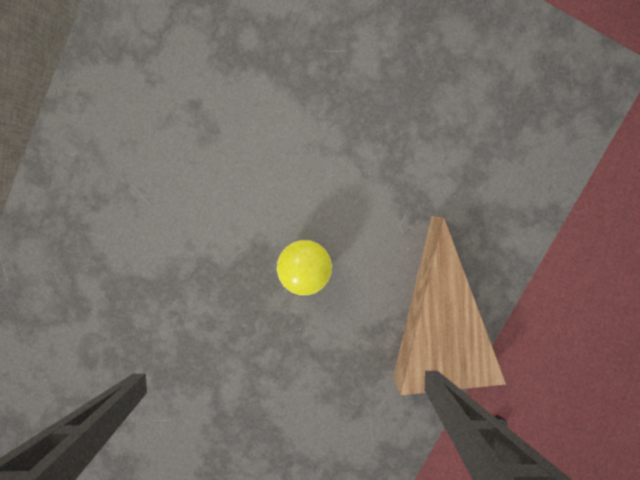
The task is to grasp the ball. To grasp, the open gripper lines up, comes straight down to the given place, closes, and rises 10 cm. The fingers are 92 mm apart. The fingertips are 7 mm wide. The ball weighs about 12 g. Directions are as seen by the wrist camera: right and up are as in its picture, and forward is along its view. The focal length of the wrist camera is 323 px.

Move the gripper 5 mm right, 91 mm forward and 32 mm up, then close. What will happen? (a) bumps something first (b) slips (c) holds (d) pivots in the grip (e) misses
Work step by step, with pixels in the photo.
Open fingertips: (235, 265) and (385, 264)
Their height above the table: 20 mm
Way in: clear.
The fingers overlap it by 14 mm from their tips.
Width at the pads: 32 mm
Once gripped, the pads press on it about 10° from head-on.
Weight: about 12 g
Center of mass: (304, 267), 2 mm horizontally from the middle of where it's gripped
The pads can hold that.
Answer: c

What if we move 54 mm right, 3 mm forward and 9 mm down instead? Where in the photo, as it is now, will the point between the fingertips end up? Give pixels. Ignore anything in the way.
(445, 403)

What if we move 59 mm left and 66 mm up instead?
(106, 181)

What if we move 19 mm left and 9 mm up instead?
(228, 355)

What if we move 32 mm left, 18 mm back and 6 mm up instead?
(164, 389)

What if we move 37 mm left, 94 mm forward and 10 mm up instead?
(243, 298)

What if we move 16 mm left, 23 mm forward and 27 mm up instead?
(253, 288)
